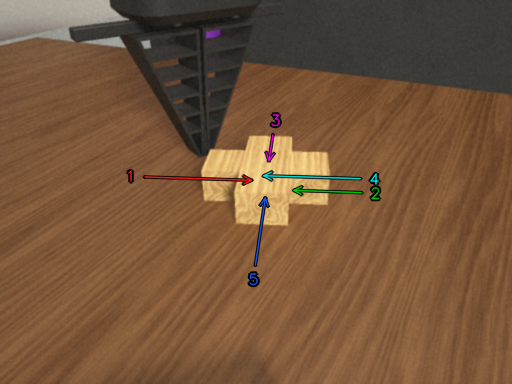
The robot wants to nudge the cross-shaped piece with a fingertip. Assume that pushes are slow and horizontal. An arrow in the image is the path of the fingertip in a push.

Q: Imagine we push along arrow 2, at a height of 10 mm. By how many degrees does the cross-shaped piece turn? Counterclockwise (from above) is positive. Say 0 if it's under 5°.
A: -18
